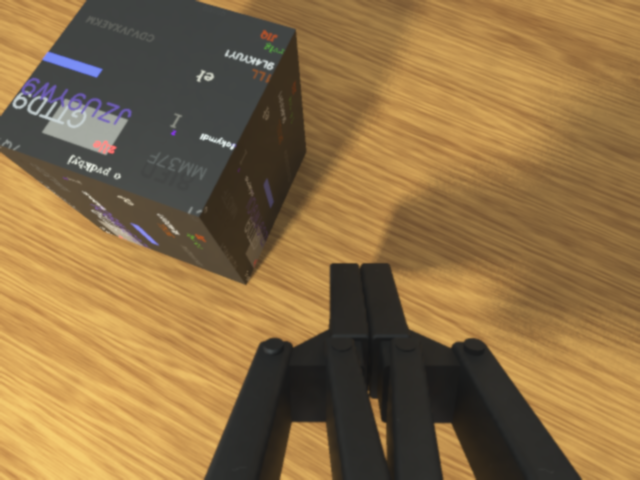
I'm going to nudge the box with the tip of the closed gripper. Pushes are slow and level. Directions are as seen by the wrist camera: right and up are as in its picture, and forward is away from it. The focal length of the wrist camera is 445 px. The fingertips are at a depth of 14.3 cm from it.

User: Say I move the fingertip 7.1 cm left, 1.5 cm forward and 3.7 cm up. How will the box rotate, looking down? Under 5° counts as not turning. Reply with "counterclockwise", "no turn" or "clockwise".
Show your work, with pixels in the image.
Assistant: The push goes from (359, 289) to (157, 180).
In the image, it goes mostly left.
The center of mass is at (183, 146). Projected to the push's height, it's at (189, 157).
The push's line passes below the center of mass.
Pushing left, below the center of mass, turns it clockwise.
Answer: clockwise

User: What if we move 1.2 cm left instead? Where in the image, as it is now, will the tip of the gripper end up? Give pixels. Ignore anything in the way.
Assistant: (322, 289)
